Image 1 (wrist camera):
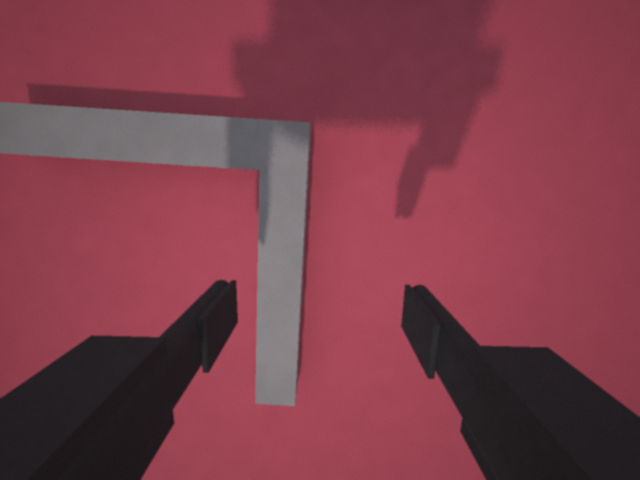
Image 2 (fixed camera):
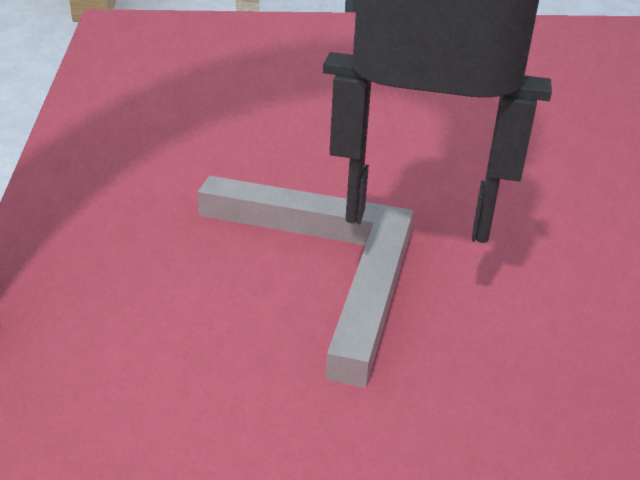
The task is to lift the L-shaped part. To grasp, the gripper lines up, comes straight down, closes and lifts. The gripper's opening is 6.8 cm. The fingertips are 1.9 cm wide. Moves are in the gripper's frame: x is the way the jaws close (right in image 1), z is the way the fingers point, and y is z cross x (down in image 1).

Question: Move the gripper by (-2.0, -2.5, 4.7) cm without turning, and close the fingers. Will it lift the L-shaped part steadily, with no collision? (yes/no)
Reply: yes
